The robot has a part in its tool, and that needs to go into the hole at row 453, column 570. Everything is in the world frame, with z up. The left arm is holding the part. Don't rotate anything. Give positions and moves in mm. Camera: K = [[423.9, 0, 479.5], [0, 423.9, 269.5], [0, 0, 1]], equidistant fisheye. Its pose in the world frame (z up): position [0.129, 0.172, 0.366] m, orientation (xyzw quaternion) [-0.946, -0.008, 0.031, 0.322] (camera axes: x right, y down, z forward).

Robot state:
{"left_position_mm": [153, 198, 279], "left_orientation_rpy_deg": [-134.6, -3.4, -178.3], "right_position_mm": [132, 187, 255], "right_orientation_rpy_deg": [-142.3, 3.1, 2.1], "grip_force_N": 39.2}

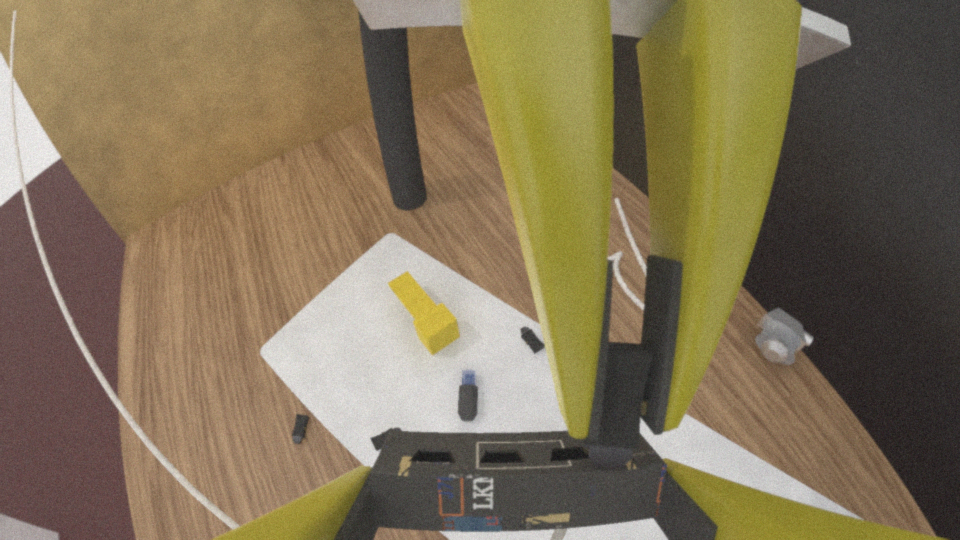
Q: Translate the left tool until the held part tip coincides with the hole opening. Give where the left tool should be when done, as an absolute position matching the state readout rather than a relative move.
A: [145, 203, 273]
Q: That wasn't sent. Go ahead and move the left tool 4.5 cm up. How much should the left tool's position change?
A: [0, 0, 45]
